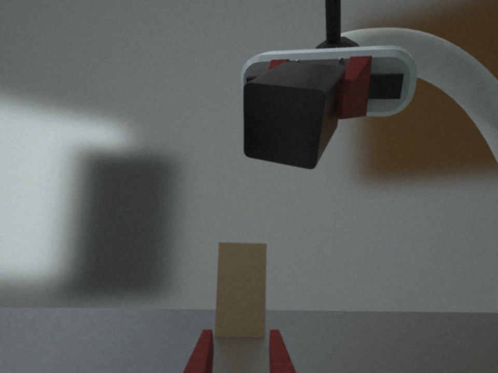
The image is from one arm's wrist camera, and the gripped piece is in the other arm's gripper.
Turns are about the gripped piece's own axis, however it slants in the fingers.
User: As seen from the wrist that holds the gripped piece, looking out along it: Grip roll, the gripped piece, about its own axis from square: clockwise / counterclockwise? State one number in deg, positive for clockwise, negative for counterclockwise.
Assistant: -6
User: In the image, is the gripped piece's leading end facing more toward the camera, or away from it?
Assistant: Toward
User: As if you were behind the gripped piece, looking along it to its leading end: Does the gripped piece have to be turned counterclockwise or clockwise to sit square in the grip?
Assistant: Clockwise
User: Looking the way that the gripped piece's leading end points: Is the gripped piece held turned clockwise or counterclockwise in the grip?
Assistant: Counterclockwise
